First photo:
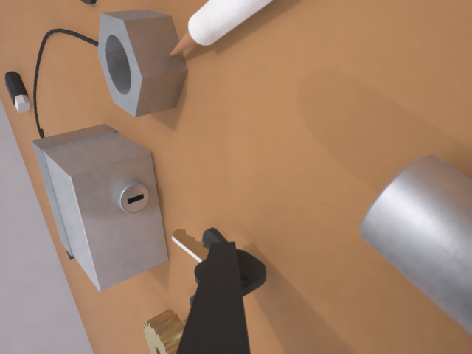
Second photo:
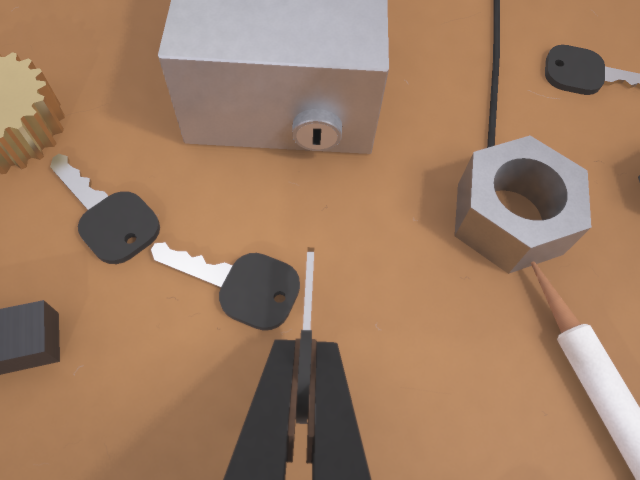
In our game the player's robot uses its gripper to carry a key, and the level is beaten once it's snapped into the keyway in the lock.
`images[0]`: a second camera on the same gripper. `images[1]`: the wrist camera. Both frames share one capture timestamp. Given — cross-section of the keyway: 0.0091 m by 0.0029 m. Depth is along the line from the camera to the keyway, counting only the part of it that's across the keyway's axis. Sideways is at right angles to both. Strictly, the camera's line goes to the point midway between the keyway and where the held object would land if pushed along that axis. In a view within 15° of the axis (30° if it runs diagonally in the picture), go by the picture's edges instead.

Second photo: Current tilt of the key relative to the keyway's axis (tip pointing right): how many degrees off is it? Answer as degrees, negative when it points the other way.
0
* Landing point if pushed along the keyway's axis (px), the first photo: (135, 199)

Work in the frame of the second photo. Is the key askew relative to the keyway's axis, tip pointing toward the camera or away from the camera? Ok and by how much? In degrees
0°
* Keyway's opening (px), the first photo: (135, 198)
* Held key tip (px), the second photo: (310, 249)
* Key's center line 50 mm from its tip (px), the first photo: (247, 286)
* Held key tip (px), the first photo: (176, 231)
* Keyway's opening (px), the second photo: (316, 136)
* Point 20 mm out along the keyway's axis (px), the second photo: (314, 184)
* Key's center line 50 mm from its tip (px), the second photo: (302, 415)
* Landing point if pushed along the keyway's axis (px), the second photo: (316, 136)
